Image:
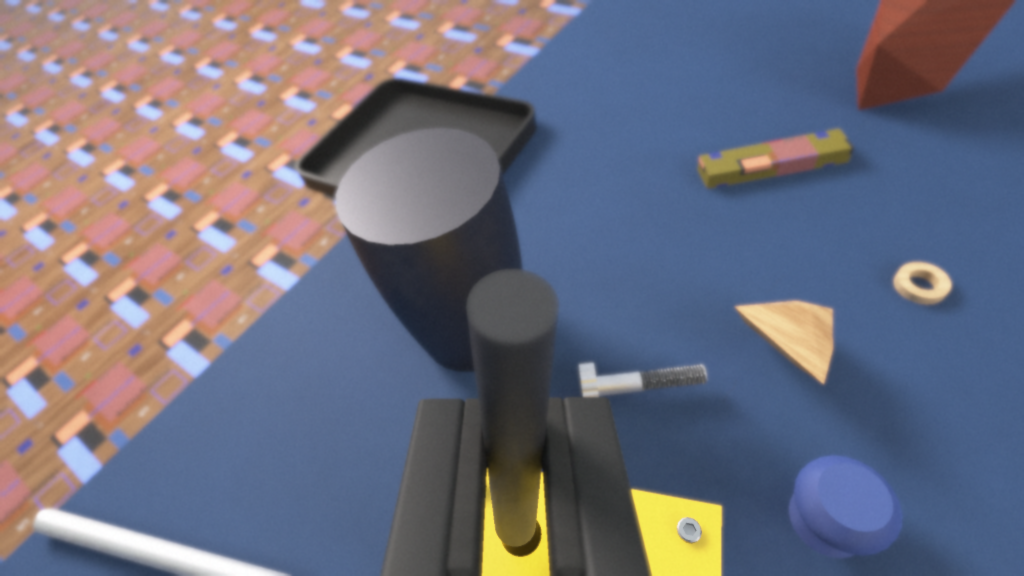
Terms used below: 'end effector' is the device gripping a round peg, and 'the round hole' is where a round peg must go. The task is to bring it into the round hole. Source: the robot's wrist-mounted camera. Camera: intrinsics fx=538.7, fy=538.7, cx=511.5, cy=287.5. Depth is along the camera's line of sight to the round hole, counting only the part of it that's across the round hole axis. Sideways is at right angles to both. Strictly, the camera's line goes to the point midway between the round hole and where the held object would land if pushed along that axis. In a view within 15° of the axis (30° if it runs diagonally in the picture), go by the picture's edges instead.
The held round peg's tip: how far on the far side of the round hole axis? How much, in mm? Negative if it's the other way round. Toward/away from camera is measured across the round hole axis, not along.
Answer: 0.0

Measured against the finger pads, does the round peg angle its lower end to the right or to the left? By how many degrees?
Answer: 0°

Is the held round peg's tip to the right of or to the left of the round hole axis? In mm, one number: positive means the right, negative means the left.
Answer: 0.0

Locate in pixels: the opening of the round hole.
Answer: (521, 534)

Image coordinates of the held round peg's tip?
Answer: (515, 524)

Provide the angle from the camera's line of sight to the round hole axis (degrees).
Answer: 15

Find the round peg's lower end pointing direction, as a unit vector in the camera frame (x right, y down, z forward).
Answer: [0.01, 0.61, 0.79]

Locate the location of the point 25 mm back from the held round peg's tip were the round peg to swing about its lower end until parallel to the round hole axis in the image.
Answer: (488, 479)

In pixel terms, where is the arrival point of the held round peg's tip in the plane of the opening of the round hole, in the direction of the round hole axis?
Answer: (521, 534)

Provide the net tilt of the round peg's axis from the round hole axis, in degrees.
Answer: 8

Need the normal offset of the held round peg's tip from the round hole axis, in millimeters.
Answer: 0.0
